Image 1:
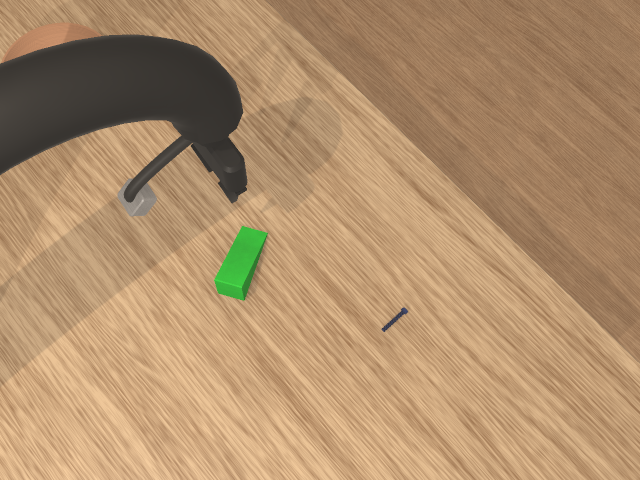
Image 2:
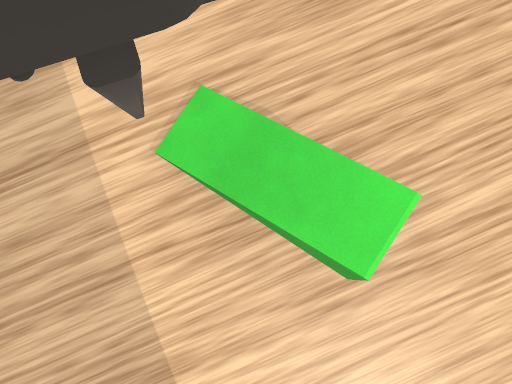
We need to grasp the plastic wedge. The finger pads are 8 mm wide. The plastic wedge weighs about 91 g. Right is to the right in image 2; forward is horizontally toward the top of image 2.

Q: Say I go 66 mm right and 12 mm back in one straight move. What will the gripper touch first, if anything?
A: Nothing
